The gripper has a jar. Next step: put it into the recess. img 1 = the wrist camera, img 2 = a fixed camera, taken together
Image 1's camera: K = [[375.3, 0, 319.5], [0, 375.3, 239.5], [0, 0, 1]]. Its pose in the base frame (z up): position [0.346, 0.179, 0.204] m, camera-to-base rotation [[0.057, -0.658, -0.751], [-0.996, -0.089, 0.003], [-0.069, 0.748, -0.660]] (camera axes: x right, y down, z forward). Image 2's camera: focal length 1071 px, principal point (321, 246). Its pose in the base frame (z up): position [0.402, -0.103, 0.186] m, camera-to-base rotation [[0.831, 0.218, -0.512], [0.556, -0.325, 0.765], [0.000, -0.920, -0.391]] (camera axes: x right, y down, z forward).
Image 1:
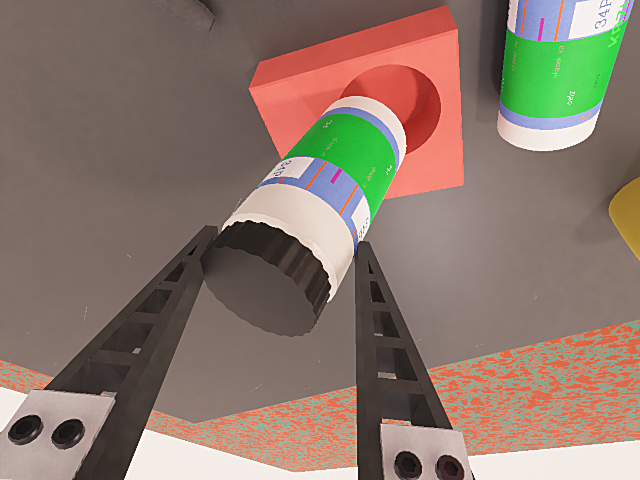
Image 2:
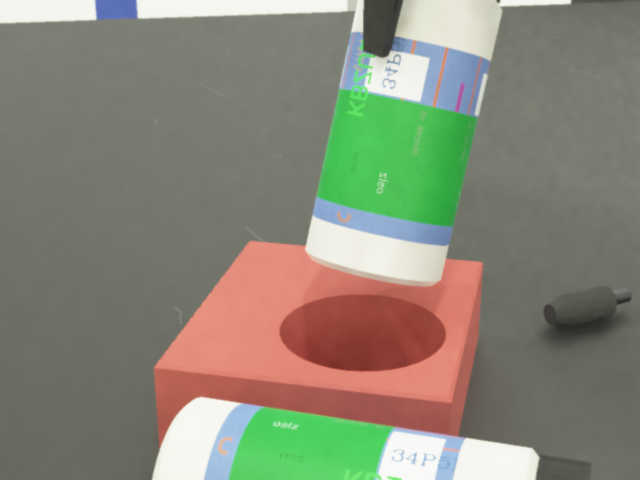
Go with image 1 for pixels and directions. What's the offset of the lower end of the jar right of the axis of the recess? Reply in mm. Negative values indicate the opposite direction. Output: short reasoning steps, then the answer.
Leading end at (362, 138), recess at (387, 116)
Gap along the axis ≈ 15.0 mm
Pushed straight in, it lands at (362, 122)
Its miss has a component of 25.3 px left
Scale that way ≈ 2.0 px/mm
Offset = 25.3 / 2.0 = 12.6 mm
So: -12.6

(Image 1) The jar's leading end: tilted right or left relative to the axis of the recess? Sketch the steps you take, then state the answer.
Leading end at (362, 138)
50 mm back along its center line: (320, 199)
If it were straight, that would be at (363, 210)
The difference has a component of 41.4 px left
At about 2.5 px/mm, that's 41.4 / 2.5 = 16.6 mm
Its tail end leans asin(16.6 / 50) = 19° that way, so its leading end points right
So: Right

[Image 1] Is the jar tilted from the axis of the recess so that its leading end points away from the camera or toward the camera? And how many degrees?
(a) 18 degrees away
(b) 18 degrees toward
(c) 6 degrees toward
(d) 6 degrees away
d

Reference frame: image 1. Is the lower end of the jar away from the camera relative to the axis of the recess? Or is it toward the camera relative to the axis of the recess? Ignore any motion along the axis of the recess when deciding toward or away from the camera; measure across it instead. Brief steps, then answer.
Image 1: leading end at (362, 138), recess at (387, 116)
Image 2: leading end at (371, 270), recess at (362, 330)
Let g be the gap along the axis, d the offset away from image 1's camera, and s the offset to the right in image 1
s ≈ -12.6 mm
In image 1 it looks 8.4 mm out along the axis: 0.51 g + 0.86 d + 0.05 s = 8.4
In image 2 it looks 19.1 mm out along the axis: 0.89 g + 0.15 d - 0.44 s = 19.1
Solving: g = 15.0 mm, d = 1.6 mm
So: Away
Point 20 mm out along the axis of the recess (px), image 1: (389, 139)
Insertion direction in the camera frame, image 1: [0.07, -0.75, 0.66]
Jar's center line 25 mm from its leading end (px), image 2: (388, 193)
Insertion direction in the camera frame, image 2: [0.00, 0.92, 0.39]
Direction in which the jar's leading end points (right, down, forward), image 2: [-0.21, 0.97, 0.12]
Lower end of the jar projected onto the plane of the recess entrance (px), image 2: (370, 312)

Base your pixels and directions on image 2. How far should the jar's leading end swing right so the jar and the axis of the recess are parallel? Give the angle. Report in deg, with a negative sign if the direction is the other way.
11
